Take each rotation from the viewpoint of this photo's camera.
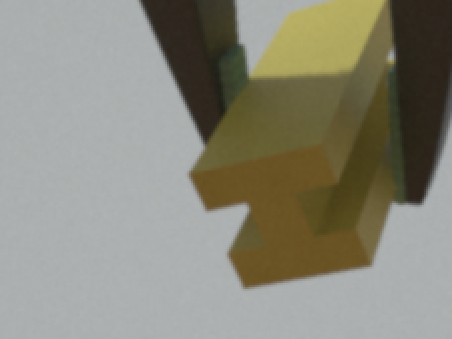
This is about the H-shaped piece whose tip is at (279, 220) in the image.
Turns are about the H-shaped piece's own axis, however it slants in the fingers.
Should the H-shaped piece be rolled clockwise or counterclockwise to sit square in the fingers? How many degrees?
Clockwise, 17.2°
